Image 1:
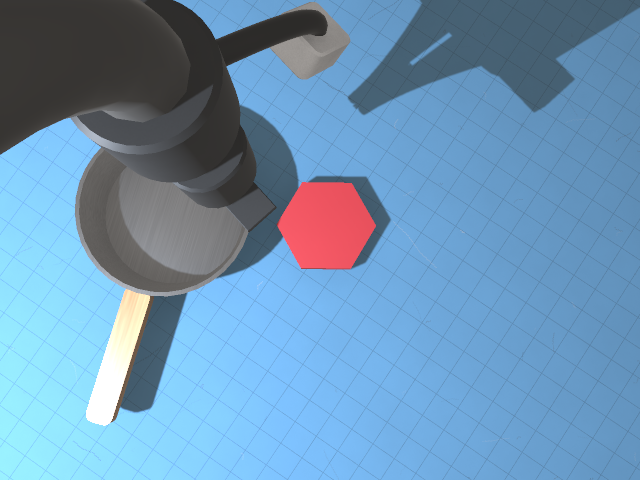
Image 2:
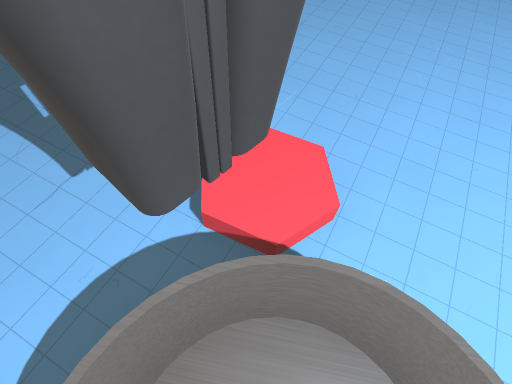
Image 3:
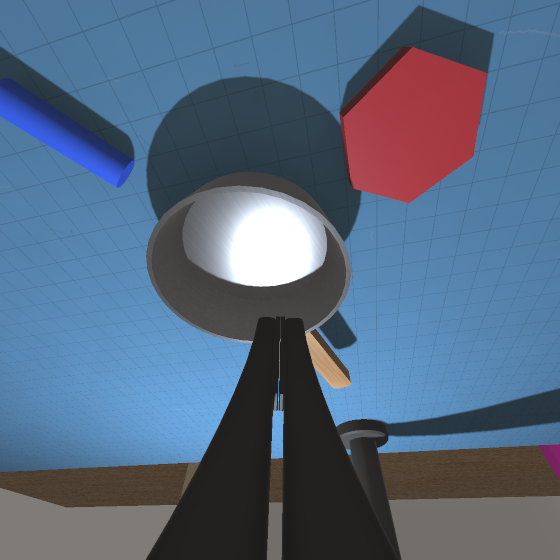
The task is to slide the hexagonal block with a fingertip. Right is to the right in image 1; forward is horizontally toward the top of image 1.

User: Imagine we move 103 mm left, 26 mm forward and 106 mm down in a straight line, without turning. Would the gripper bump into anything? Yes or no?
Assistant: Yes
